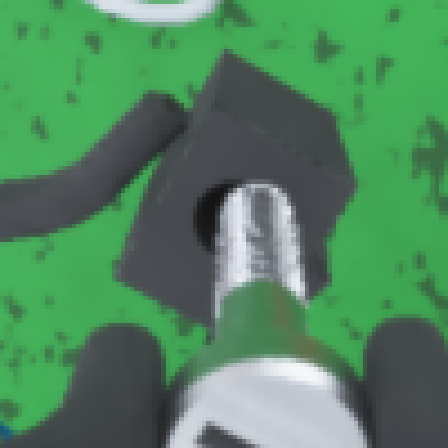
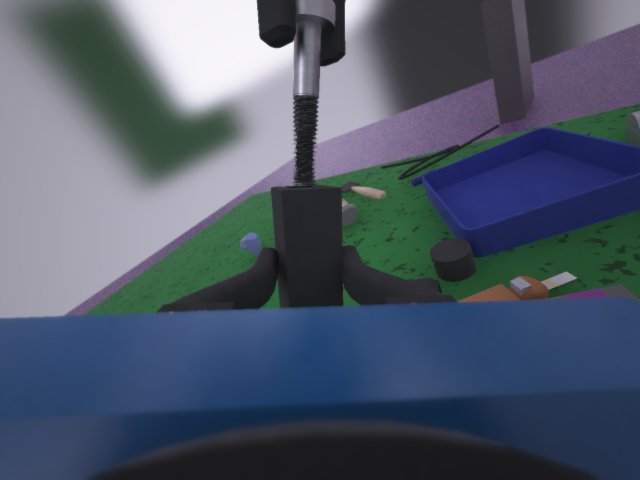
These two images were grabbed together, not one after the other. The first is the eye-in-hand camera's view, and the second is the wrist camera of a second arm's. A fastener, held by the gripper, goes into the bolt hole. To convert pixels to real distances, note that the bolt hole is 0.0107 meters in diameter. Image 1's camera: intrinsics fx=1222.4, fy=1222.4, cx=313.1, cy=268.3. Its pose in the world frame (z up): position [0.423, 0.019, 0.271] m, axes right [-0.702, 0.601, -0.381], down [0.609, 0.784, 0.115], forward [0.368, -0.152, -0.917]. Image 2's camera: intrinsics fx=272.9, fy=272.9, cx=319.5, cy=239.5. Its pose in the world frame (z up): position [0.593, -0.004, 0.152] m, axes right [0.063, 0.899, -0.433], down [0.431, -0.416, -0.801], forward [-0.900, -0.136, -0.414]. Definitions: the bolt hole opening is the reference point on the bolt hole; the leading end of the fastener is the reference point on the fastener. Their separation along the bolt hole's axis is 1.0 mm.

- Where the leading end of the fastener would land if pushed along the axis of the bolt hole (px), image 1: (257, 216)

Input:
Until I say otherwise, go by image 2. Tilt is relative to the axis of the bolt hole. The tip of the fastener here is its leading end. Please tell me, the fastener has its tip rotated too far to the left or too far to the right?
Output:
Too far to the left.
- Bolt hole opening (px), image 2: (299, 186)

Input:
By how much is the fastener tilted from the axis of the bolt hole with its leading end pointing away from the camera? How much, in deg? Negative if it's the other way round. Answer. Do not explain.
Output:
3.3

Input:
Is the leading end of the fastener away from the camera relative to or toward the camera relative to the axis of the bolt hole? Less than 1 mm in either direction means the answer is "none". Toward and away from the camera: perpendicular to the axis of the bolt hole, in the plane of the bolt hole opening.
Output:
Away

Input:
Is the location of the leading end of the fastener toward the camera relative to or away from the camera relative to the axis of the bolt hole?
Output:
Away
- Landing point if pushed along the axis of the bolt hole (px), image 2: (304, 186)
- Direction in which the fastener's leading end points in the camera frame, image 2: [-0.04, 0.96, 0.29]

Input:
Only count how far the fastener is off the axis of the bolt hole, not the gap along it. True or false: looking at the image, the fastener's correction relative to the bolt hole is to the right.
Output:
False

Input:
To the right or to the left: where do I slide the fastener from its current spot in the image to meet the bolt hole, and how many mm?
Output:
To the left, 1.8 mm
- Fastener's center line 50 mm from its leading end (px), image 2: (307, 40)
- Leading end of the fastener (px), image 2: (304, 184)
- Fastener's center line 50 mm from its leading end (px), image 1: (265, 404)
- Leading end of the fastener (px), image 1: (257, 218)
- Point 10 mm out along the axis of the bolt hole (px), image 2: (298, 160)
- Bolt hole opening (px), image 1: (233, 220)
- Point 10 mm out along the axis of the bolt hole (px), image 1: (232, 242)

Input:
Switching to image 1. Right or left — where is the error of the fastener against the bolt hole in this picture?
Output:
Right

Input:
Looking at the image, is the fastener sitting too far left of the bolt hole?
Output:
No

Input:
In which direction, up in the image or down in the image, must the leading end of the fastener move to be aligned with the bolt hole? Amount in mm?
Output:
Down, 0.6 mm

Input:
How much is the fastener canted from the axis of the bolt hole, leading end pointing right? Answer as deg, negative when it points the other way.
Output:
-0.6
